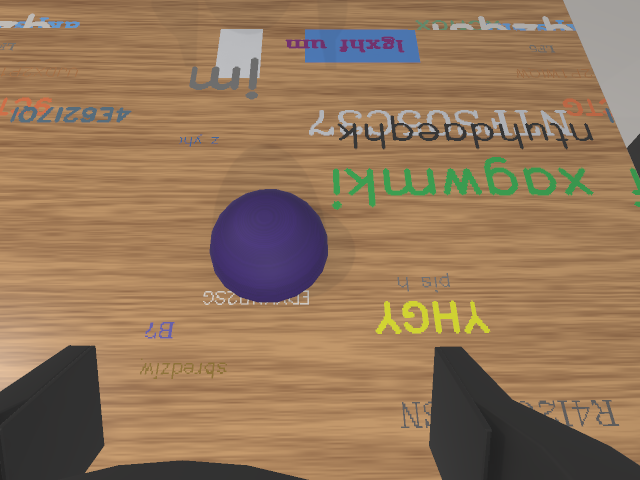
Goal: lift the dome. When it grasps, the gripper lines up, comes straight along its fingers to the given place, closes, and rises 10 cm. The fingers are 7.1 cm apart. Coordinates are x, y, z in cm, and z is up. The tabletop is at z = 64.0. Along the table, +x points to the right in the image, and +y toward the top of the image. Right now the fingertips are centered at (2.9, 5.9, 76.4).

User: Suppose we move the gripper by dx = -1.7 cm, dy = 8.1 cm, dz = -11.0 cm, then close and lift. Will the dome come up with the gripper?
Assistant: No

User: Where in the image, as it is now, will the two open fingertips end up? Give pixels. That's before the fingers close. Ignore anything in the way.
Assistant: (190, 271) and (330, 272)
